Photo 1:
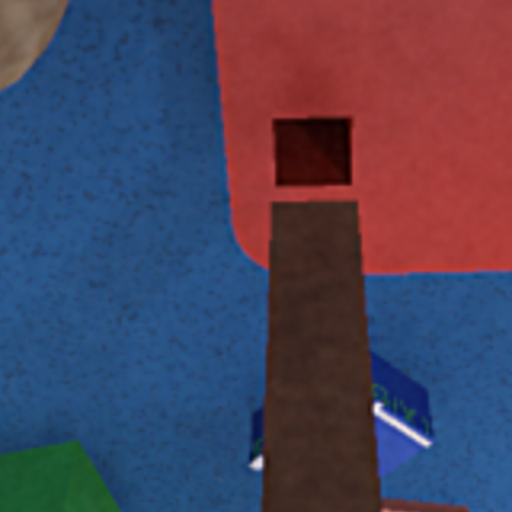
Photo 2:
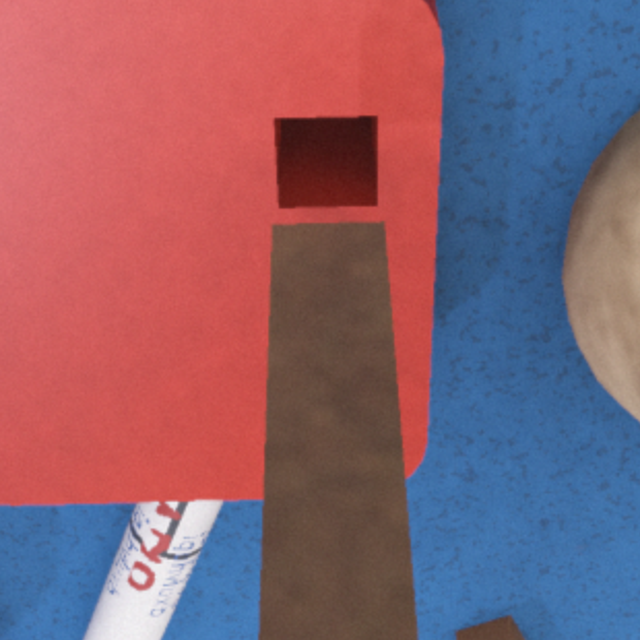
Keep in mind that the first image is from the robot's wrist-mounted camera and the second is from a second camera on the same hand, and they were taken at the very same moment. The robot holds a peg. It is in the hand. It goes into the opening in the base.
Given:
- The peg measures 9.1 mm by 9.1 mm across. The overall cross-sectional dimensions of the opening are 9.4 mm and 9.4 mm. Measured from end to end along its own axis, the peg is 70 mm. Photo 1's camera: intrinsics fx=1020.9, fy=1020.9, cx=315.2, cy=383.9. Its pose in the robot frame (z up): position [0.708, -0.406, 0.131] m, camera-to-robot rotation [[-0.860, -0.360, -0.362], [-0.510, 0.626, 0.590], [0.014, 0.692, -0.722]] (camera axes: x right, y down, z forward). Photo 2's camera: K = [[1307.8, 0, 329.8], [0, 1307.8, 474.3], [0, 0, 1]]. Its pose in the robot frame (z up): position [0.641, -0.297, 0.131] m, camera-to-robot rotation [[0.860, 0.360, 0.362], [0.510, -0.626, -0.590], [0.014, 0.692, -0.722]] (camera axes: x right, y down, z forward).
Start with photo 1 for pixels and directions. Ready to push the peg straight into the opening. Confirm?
Yes. It's lined up and straight, so guide it straight in.
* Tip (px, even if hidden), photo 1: (315, 233)
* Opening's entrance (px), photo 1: (313, 152)
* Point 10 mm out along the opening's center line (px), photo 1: (314, 199)
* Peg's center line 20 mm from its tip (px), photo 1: (318, 358)
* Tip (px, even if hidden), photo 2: (329, 266)
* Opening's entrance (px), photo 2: (326, 163)
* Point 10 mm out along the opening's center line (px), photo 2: (328, 223)
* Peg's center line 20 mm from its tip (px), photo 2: (333, 425)
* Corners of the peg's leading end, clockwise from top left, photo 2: (278, 225), (378, 223), (378, 304), (282, 307)
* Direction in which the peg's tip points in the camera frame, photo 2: [-0.01, -0.69, 0.72]
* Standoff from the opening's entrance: 16.5 mm
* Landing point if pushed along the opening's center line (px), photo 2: (326, 163)
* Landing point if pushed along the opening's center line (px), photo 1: (313, 152)
